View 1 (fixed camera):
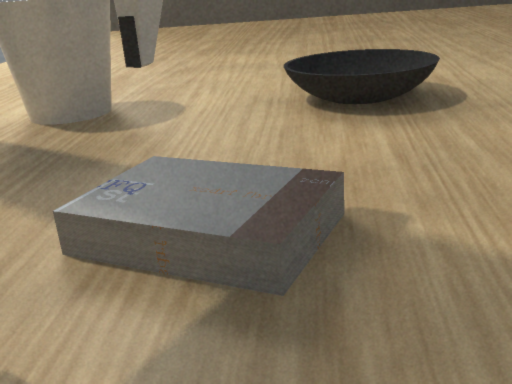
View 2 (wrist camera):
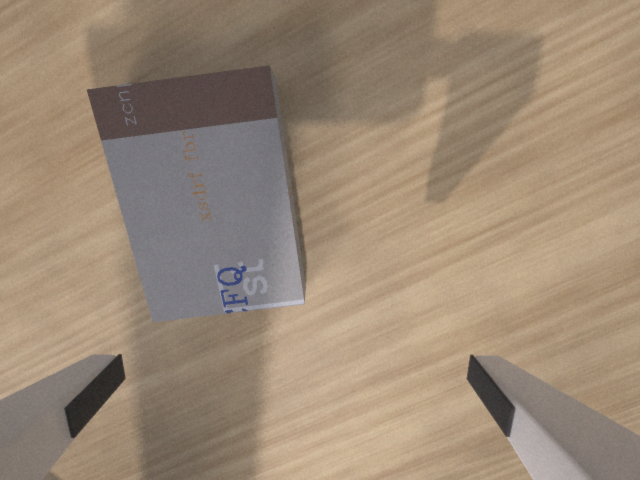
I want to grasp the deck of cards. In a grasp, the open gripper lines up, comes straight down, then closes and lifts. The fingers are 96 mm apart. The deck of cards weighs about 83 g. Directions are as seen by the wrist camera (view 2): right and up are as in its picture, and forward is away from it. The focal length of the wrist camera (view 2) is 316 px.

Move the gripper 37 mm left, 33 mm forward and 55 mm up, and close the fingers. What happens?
It's held firmly, and lifts cleanly.
